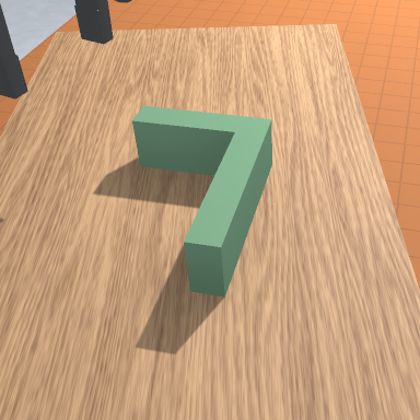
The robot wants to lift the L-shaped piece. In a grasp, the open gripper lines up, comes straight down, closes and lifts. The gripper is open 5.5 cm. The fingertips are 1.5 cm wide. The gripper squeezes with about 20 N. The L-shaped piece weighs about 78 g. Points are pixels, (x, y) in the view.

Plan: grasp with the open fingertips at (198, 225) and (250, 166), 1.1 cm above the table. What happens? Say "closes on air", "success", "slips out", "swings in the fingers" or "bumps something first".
bumps something first
